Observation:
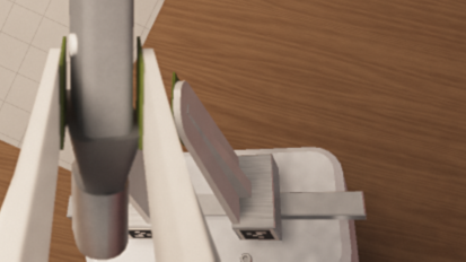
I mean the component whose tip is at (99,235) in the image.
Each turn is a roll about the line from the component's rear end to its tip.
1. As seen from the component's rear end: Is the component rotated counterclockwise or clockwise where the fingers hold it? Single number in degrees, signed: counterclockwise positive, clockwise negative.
11

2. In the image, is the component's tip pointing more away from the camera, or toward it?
away
